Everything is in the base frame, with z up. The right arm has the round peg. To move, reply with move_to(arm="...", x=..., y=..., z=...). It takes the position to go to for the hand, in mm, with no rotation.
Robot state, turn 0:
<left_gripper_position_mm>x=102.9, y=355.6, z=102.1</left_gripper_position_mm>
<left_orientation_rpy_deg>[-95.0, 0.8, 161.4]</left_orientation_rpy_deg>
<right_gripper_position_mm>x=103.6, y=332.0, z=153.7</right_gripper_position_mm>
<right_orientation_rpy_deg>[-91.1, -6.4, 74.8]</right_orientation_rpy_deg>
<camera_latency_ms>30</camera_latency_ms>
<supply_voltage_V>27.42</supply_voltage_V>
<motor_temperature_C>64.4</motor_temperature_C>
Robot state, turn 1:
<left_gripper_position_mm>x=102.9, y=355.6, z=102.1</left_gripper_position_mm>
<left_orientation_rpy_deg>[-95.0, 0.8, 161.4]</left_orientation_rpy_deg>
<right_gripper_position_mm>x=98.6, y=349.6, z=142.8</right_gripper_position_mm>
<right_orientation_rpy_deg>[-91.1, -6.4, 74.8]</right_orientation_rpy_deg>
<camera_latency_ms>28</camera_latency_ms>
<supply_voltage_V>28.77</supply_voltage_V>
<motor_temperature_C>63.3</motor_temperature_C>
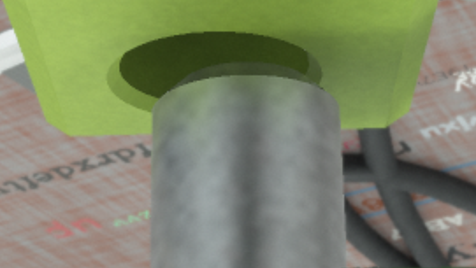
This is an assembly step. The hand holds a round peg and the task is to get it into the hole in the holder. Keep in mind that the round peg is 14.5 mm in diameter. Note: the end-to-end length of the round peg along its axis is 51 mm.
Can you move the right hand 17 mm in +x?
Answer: move_to(arm="right", x=115.6, y=349.6, z=142.8)

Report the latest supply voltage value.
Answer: 28.77 V
